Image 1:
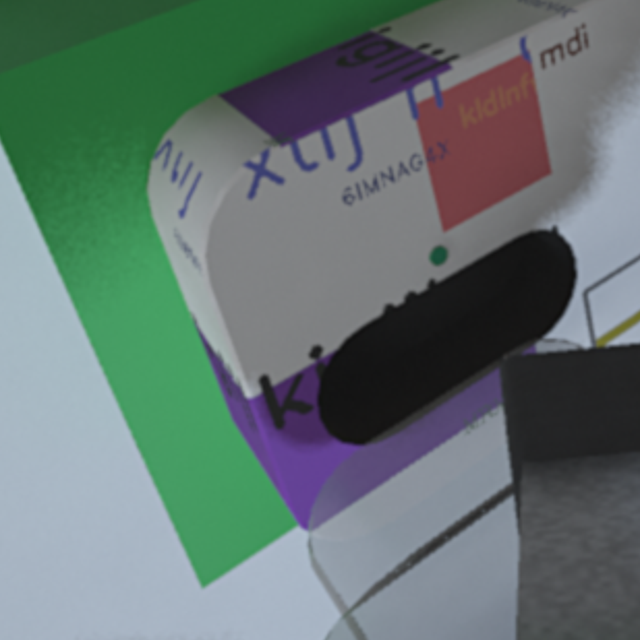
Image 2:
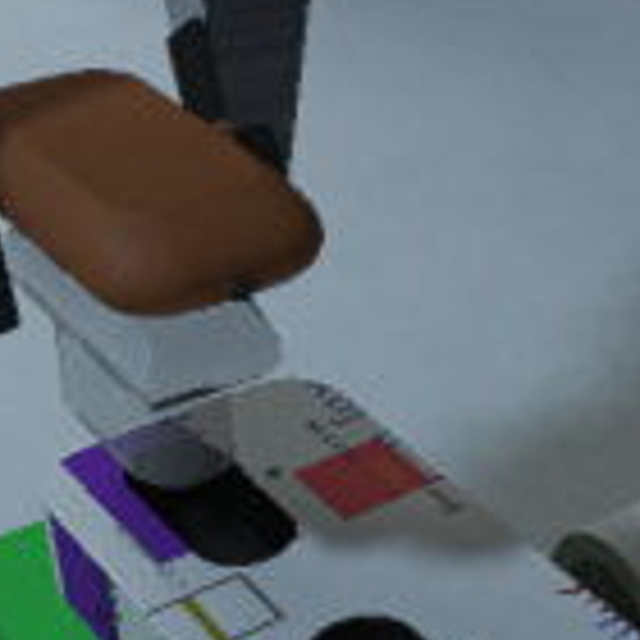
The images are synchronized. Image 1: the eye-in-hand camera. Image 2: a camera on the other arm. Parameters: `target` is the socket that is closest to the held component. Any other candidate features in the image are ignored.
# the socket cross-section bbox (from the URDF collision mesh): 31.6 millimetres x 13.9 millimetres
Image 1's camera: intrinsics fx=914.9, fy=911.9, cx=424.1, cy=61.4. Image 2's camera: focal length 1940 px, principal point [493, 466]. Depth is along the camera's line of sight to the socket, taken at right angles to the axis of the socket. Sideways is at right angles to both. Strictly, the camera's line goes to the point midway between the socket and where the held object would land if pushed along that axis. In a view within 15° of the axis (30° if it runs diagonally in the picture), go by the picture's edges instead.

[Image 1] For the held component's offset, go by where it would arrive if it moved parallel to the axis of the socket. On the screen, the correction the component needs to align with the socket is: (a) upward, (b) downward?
(a) upward
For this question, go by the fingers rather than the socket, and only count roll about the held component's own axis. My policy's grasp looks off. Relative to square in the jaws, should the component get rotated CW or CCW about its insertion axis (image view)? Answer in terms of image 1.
CW
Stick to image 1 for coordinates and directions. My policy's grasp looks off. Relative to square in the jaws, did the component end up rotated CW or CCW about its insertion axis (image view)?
CCW
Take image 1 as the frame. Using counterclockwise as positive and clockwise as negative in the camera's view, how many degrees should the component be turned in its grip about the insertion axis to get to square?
-8°
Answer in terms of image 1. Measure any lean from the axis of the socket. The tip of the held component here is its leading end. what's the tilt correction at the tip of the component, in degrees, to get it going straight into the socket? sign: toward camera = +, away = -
+2°
